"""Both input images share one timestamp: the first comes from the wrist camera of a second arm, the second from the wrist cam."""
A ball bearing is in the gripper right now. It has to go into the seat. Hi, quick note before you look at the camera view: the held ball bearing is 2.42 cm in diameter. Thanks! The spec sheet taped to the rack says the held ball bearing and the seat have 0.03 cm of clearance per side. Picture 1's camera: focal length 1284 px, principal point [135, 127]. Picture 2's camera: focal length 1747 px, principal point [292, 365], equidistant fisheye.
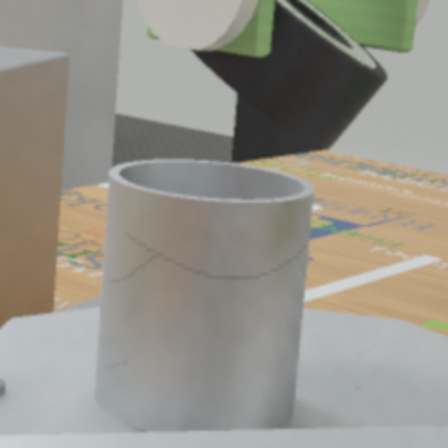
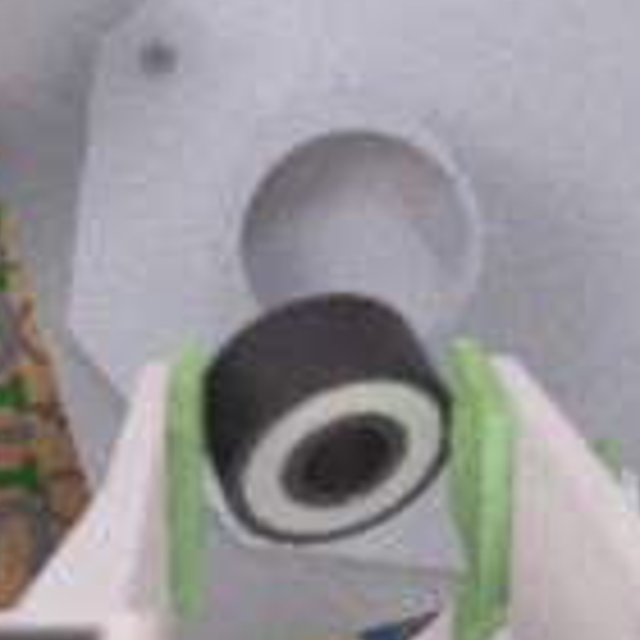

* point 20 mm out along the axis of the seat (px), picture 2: [370, 288]
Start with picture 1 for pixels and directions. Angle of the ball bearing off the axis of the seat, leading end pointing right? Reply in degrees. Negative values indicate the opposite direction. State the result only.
-33
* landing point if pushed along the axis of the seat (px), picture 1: [244, 200]
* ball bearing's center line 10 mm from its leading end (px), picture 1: [305, 18]
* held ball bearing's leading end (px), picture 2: [306, 386]
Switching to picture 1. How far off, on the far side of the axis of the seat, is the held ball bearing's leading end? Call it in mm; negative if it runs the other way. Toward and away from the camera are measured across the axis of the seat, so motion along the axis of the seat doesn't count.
-11.9
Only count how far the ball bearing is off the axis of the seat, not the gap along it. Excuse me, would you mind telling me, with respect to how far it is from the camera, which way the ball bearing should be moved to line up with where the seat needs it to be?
Farther from the camera
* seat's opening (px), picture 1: [211, 179]
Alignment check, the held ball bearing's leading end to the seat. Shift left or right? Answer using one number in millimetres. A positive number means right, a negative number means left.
-4.4
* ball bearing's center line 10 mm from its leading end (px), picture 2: [342, 456]
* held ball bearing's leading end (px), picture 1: [254, 83]
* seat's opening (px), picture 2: [356, 244]
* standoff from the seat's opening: 14.5 mm
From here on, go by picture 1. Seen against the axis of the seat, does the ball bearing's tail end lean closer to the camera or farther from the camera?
closer
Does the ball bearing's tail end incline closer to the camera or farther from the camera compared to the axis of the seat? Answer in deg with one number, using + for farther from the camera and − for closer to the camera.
-6
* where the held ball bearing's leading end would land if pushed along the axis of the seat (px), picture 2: [301, 347]
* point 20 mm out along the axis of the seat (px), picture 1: [223, 28]
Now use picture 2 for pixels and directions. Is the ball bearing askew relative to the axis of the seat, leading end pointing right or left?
left
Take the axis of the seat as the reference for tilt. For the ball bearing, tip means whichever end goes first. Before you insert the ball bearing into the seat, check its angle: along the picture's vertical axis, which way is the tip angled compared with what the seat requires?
Up
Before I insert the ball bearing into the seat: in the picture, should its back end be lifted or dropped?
Lifted
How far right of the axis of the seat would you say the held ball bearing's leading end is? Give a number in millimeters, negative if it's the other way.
-5.8
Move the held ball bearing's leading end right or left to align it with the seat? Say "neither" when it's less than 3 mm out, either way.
right
